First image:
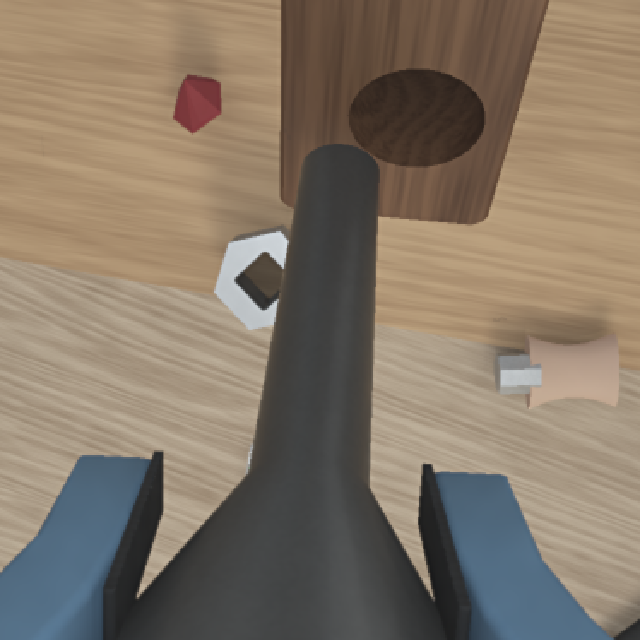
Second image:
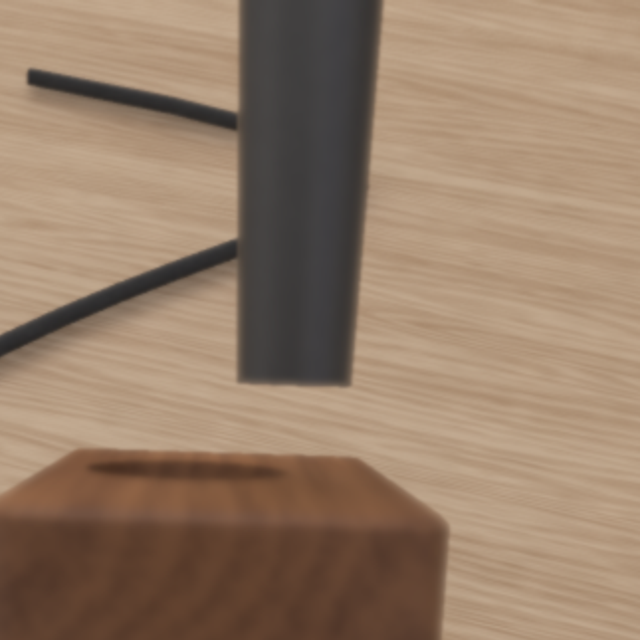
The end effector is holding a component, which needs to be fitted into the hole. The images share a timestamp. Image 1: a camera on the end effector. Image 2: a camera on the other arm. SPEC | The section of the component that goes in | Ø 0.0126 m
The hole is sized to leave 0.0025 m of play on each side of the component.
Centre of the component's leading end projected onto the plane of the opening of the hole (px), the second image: [289, 470]
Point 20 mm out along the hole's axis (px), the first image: [410, 241]
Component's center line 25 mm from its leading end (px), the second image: [307, 81]
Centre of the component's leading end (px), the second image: [293, 384]
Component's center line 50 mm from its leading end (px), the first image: [301, 547]
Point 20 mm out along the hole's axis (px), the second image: [193, 230]
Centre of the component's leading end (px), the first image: [340, 171]
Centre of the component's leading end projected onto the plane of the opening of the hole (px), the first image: [344, 129]
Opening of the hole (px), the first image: [416, 120]
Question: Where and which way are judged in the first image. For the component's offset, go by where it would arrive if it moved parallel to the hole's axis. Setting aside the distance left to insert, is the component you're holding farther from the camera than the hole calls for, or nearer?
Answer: Farther
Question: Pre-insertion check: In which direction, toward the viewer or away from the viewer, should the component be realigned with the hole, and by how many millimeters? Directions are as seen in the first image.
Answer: Toward the viewer, 2 mm
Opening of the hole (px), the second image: [186, 469]
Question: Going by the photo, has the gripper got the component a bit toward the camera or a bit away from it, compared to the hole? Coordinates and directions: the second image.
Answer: A bit away from the camera, 3 mm.
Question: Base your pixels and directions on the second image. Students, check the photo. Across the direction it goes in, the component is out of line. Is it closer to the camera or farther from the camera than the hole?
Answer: Farther
